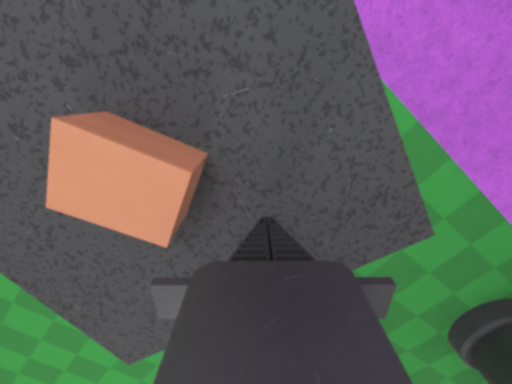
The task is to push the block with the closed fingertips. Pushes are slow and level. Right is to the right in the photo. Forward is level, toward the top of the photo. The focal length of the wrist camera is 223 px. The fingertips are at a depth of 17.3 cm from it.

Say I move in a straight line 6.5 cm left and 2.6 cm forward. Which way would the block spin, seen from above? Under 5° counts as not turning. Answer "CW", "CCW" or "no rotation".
no rotation
